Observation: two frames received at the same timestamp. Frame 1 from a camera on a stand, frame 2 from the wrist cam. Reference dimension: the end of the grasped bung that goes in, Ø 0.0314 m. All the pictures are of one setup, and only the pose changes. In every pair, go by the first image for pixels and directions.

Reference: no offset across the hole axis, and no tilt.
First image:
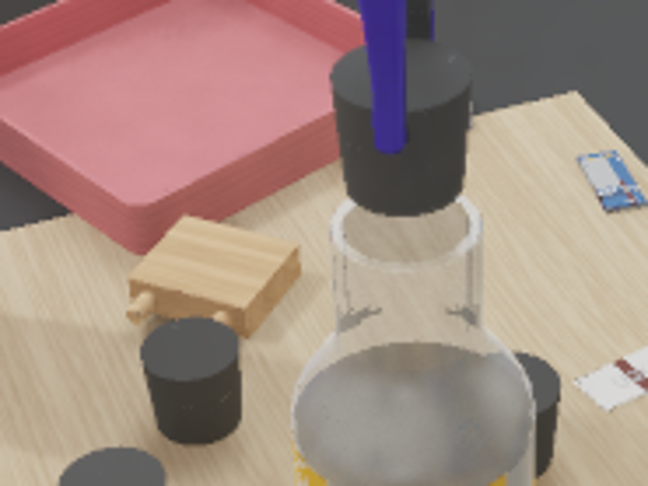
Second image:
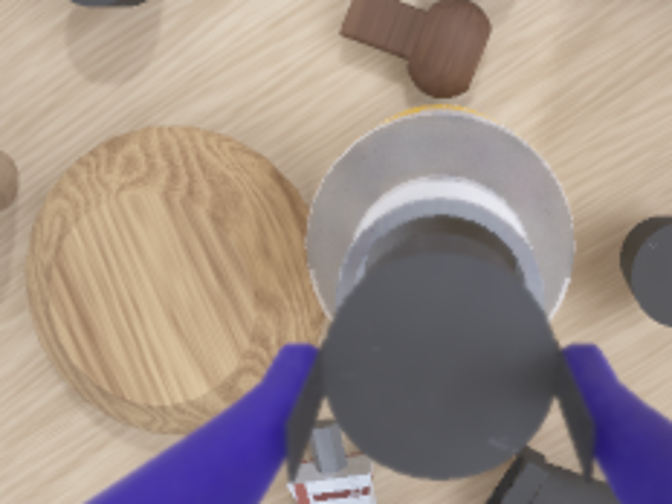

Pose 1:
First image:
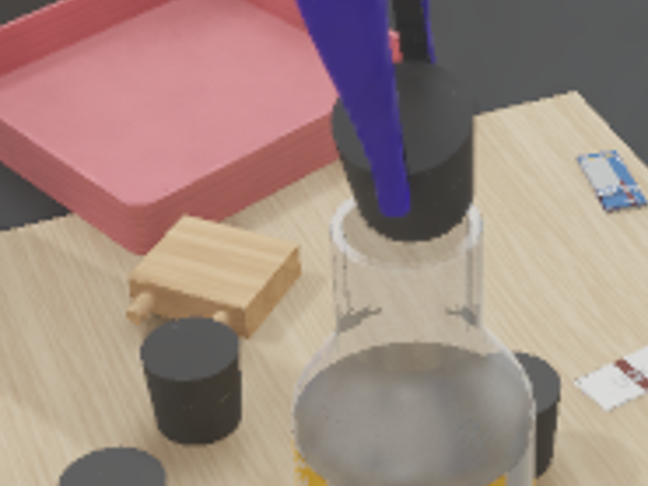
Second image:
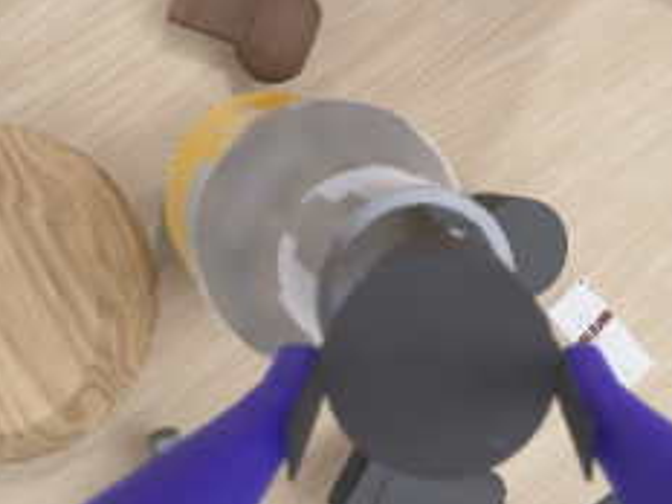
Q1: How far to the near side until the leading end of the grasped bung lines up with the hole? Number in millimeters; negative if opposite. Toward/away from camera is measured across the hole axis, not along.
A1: 0
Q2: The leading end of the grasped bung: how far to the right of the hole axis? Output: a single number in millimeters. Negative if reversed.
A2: 2
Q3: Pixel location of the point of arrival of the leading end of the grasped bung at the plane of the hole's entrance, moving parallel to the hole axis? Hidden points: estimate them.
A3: (415, 224)
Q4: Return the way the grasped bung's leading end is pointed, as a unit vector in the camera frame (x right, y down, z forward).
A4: [0.12, 0.50, 0.86]
